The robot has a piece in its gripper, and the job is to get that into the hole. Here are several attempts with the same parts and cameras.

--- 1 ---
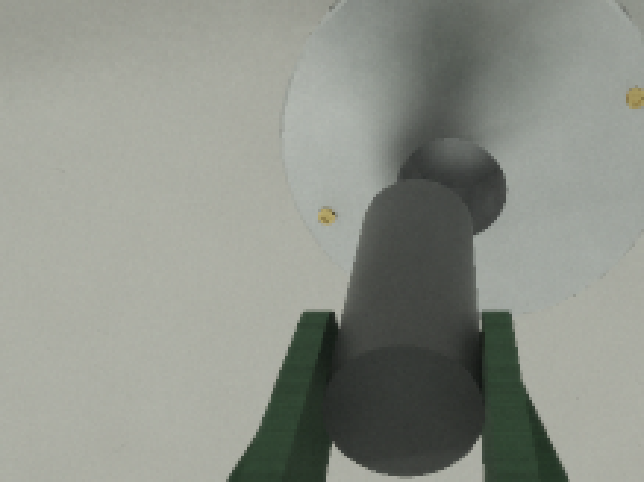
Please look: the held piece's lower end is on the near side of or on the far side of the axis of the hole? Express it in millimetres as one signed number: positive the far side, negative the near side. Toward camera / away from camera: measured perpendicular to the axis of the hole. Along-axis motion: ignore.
+3
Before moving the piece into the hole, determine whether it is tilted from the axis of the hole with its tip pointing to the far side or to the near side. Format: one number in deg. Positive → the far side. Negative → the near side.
+3.1
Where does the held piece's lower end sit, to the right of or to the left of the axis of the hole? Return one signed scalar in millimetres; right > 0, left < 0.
-7
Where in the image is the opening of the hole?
(451, 191)

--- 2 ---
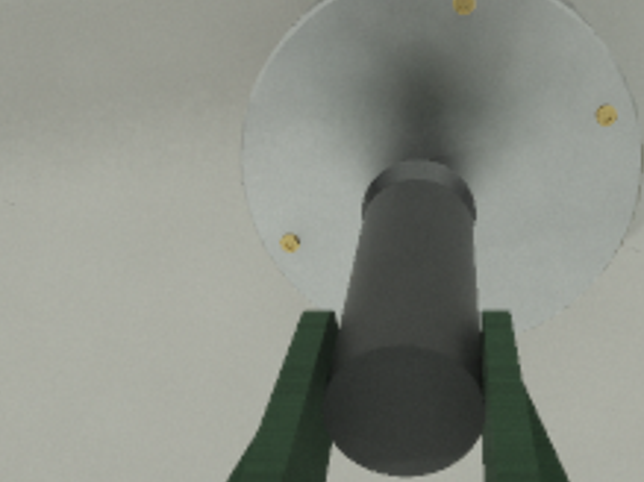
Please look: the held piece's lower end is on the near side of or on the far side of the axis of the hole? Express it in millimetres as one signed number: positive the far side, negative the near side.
0
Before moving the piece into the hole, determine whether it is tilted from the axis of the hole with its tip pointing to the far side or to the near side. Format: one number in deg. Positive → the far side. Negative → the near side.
0.0
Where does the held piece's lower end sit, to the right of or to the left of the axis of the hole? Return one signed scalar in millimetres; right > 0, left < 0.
0
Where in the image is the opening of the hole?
(418, 214)

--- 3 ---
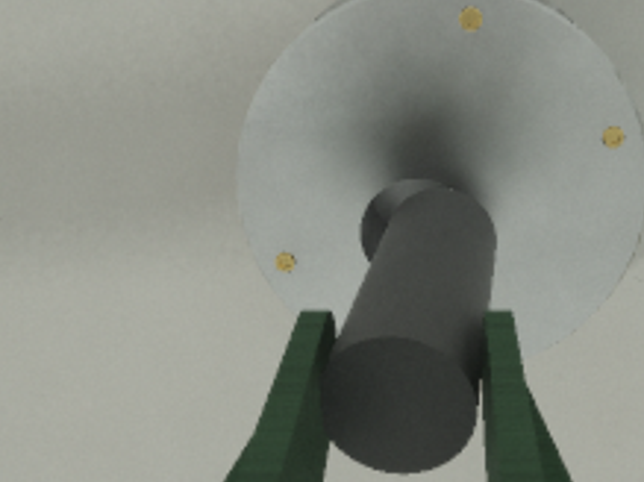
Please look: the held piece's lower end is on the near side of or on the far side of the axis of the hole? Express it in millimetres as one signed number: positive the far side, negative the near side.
0
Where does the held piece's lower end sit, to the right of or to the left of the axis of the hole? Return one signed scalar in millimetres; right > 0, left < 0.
+6
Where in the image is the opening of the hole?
(418, 235)

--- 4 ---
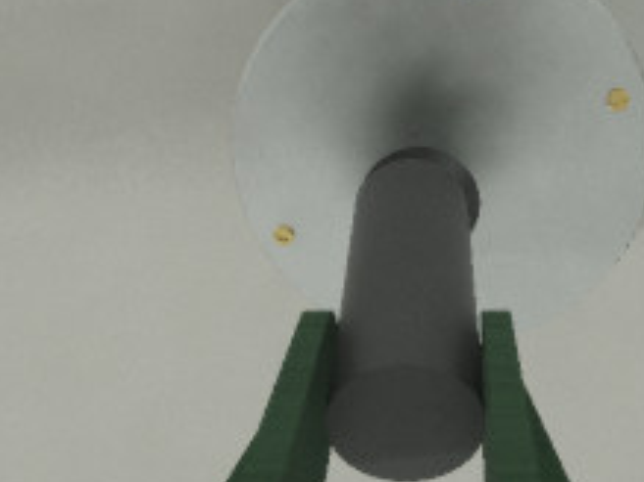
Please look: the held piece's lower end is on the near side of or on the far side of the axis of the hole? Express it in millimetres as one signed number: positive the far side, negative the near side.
+1
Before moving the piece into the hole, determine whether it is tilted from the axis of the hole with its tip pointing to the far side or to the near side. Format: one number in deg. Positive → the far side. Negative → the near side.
-6.4
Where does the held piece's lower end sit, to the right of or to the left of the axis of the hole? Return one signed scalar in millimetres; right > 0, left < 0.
-2
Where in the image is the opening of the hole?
(419, 205)

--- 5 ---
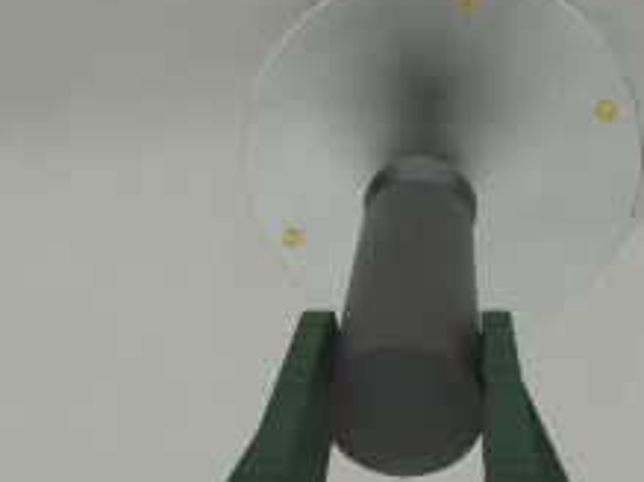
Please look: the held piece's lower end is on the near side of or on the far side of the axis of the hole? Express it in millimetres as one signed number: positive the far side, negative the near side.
0
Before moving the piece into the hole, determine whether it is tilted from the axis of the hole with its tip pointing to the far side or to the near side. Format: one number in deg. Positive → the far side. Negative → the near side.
+0.4
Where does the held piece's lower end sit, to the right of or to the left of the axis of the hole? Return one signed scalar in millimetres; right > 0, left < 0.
0
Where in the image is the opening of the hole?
(420, 210)

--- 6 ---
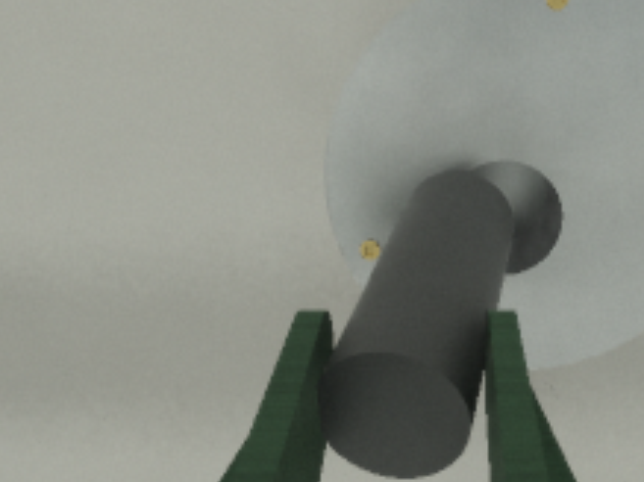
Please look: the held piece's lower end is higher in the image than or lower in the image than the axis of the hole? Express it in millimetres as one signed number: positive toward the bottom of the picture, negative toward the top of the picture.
0
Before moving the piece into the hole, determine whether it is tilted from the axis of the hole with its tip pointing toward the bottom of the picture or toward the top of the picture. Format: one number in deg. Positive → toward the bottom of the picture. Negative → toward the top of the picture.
-13.1
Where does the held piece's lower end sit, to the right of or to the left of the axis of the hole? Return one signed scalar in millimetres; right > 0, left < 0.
-11
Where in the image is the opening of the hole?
(503, 219)

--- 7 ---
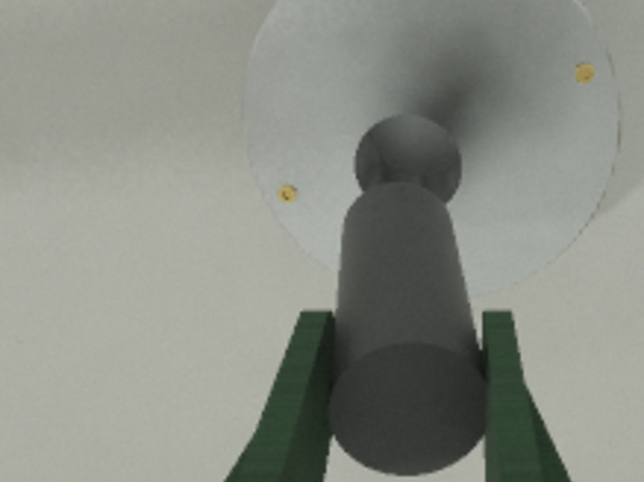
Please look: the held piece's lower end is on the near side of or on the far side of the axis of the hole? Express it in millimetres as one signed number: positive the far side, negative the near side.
+7
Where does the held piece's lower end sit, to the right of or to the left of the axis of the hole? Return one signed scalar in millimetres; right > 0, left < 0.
+2
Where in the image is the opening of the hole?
(408, 168)

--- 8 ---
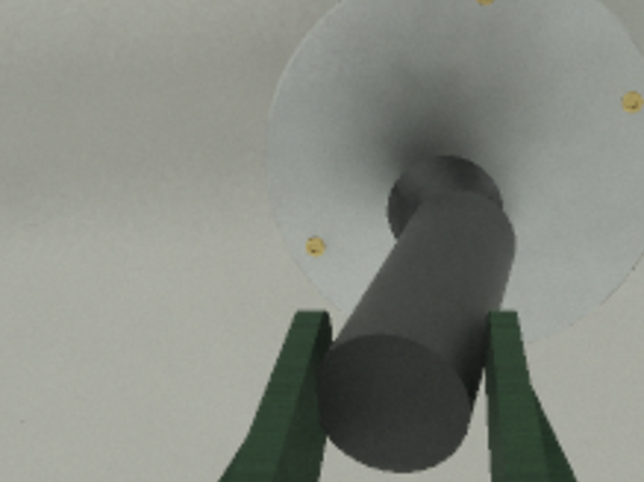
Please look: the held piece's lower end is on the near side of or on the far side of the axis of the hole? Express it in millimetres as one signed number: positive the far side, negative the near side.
+5
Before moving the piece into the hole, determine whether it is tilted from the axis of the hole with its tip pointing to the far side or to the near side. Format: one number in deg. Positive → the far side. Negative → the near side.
-0.4
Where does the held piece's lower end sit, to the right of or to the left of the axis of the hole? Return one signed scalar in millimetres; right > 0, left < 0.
+4
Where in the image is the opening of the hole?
(445, 212)
